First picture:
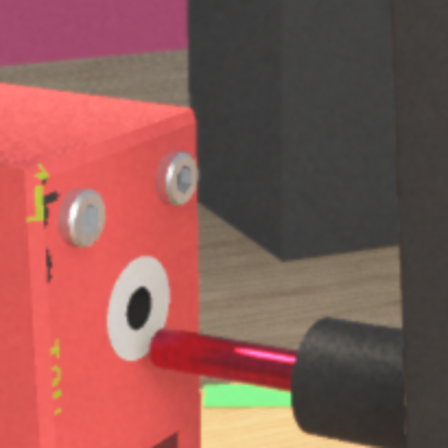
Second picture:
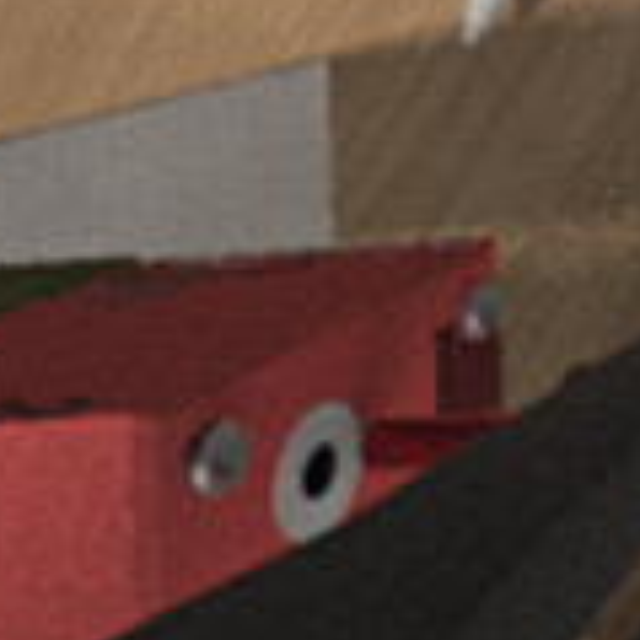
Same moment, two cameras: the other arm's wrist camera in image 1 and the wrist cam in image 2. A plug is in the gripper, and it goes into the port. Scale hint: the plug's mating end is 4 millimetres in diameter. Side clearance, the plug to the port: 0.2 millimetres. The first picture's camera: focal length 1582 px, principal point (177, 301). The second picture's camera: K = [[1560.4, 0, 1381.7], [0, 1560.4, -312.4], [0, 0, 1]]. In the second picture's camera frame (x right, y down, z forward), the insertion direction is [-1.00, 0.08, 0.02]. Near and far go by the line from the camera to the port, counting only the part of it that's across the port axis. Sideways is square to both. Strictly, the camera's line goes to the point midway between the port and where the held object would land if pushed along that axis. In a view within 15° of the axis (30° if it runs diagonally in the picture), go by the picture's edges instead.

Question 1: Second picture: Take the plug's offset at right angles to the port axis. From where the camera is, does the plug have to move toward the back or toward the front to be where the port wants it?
front
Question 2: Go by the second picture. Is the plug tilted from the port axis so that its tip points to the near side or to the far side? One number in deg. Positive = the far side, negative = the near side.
2
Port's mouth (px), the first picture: (138, 308)
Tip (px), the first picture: (156, 346)
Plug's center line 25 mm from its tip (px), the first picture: (390, 388)
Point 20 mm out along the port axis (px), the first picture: (321, 348)
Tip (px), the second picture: (369, 445)
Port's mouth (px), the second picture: (319, 471)
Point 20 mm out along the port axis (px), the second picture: (561, 454)
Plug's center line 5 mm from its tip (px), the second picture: (427, 442)
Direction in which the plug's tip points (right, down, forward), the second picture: [-0.99, 0.09, 0.06]
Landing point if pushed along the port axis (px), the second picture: (350, 447)
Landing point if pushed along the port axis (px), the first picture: (142, 343)
